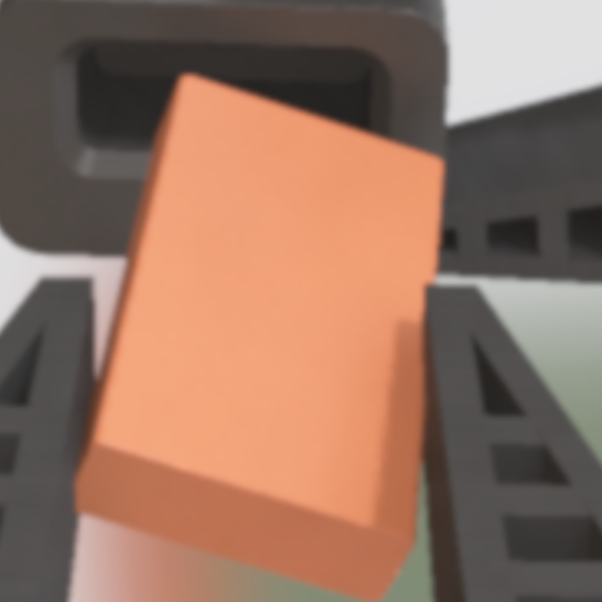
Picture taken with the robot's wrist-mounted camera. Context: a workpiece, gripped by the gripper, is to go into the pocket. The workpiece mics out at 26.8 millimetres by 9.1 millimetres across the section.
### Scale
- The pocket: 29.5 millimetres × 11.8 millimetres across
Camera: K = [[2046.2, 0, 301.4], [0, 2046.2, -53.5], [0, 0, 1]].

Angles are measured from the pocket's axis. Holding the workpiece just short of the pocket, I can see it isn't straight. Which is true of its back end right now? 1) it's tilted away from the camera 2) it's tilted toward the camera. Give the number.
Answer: 1
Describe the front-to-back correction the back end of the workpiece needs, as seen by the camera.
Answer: Leaning toward the camera
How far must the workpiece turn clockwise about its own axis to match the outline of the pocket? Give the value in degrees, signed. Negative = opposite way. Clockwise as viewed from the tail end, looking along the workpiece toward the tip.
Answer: -18
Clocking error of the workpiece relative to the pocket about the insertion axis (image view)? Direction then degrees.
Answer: CW 18 deg
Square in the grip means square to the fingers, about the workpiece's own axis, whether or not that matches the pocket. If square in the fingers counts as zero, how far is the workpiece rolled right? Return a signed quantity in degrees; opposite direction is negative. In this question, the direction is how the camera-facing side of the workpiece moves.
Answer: 17
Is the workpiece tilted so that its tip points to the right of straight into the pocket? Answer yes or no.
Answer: yes
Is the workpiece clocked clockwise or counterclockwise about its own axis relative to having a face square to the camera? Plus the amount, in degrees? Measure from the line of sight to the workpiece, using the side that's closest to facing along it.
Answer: 12 degrees clockwise
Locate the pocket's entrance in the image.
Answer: (222, 113)
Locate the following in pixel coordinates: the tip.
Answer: (299, 149)
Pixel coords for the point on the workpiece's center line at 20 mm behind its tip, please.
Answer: (276, 296)
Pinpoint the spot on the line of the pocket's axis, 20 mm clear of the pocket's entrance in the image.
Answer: (209, 220)
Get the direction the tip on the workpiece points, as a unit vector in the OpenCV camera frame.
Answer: [0.10, -0.57, 0.81]
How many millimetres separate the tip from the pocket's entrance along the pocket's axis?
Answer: 6.0 mm
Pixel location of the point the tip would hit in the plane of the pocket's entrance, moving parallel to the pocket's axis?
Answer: (301, 119)
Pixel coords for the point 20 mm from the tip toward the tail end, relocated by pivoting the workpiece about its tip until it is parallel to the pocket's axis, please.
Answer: (294, 262)
